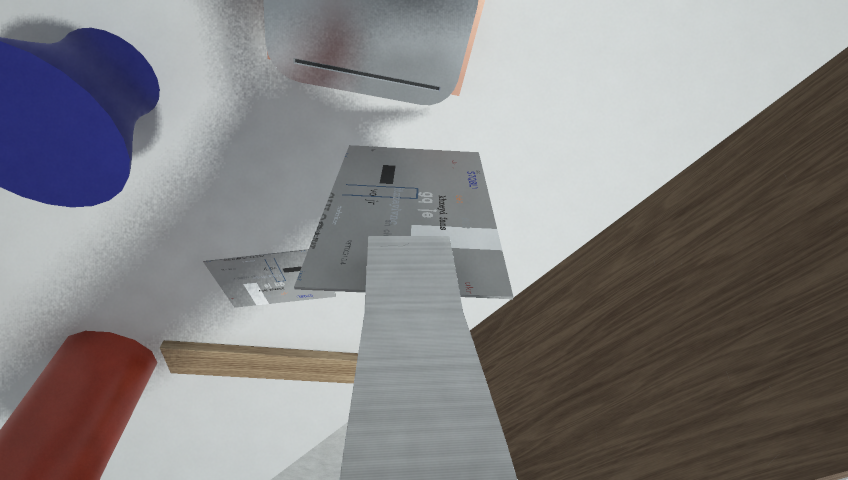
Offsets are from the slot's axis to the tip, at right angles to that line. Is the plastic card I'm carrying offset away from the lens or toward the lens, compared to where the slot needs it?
It's offset away from the lens.

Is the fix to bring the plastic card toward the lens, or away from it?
Toward the lens, 27.5 mm.

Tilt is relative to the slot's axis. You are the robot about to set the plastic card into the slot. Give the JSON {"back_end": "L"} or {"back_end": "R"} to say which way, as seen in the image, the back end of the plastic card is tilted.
{"back_end": "L"}

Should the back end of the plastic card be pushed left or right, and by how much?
Right, 3°

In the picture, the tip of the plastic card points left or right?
right

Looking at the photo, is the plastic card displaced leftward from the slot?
No

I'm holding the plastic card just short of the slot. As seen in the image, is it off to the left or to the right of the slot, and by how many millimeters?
To the right, 19.1 mm

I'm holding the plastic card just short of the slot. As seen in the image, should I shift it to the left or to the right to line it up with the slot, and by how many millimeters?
To the left, 19.1 mm

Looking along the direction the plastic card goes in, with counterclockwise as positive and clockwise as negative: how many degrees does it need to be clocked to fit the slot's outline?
-9°

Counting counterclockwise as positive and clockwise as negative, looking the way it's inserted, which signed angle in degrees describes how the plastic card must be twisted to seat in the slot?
-9°

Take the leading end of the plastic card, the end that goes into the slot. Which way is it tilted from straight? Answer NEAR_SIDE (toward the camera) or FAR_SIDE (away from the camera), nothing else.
FAR_SIDE
